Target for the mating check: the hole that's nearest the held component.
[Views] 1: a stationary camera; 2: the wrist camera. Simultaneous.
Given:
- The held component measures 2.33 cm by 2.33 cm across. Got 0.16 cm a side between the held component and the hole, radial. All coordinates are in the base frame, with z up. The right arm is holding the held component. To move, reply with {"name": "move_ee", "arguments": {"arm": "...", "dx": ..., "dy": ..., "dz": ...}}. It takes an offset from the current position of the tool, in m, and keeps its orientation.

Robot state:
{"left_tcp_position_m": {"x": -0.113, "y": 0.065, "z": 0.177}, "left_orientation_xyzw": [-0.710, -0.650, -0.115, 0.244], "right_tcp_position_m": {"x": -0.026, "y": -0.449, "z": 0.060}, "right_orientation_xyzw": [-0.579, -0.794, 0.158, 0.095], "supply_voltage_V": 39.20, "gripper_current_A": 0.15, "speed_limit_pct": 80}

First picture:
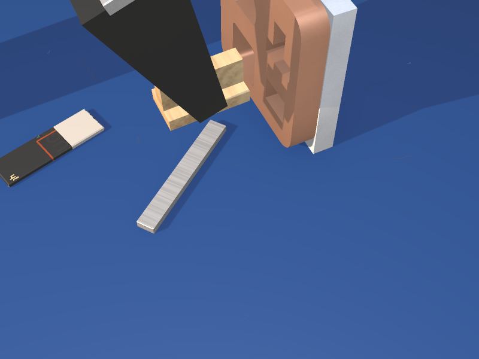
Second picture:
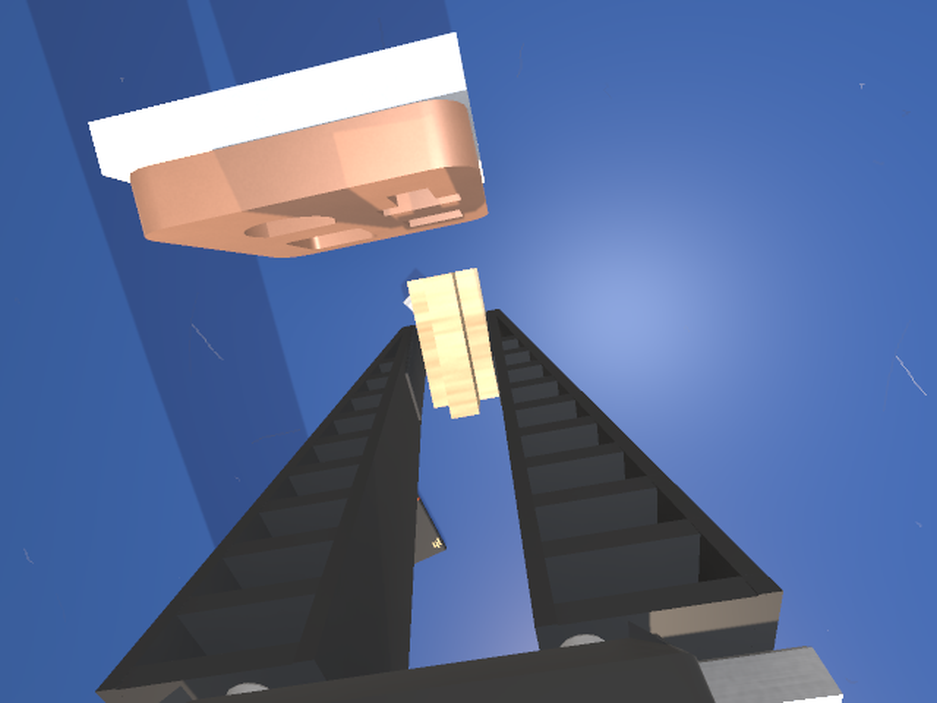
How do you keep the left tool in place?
{"name": "move_ee", "arguments": {"arm": "left", "dx": 0.000, "dy": 0.000, "dz": 0.000}}
